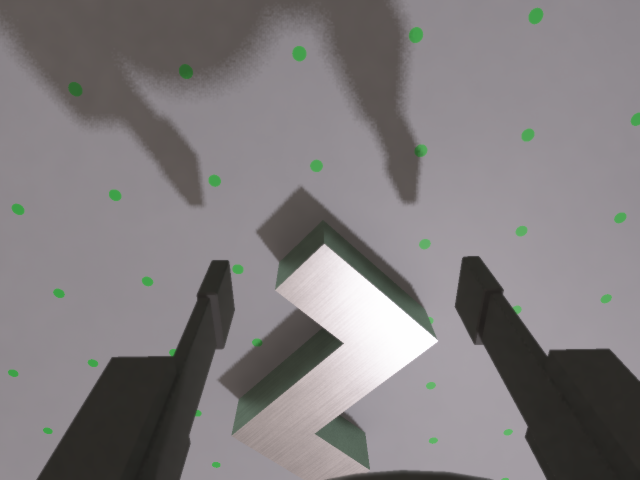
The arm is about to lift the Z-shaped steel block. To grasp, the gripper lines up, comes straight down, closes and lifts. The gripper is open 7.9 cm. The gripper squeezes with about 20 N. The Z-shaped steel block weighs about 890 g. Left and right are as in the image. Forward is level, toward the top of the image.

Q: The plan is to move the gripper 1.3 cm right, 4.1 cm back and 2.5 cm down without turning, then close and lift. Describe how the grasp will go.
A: It's held firmly, and lifts cleanly.
